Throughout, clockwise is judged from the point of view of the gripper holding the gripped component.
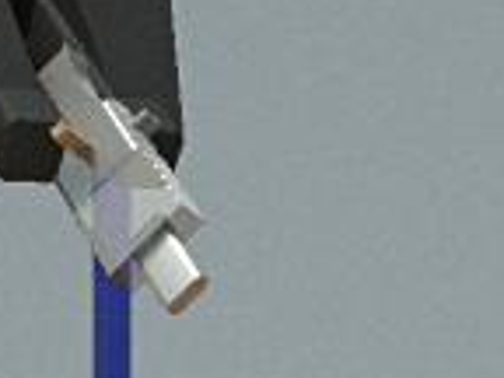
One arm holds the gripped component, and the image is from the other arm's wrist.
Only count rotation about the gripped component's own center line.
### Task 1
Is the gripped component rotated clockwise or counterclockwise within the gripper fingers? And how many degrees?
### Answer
Counterclockwise, 31°
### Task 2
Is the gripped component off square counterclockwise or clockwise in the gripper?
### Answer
Counterclockwise
